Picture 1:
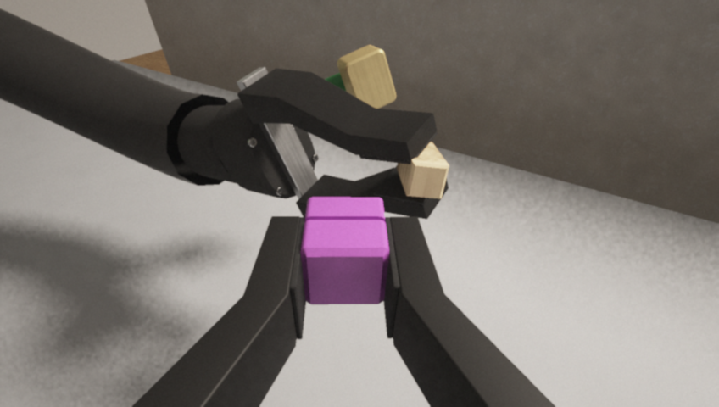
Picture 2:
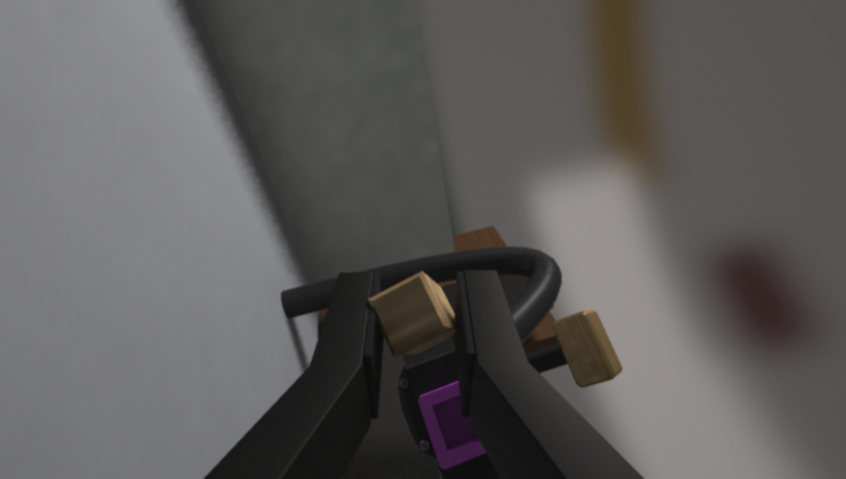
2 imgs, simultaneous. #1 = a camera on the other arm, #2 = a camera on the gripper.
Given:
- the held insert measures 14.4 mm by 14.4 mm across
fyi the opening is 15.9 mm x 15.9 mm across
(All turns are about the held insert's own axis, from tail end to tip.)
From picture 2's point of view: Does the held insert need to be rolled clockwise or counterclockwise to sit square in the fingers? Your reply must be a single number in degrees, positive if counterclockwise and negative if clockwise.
-25
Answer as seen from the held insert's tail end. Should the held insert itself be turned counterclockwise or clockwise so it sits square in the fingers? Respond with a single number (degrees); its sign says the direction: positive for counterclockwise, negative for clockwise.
-25
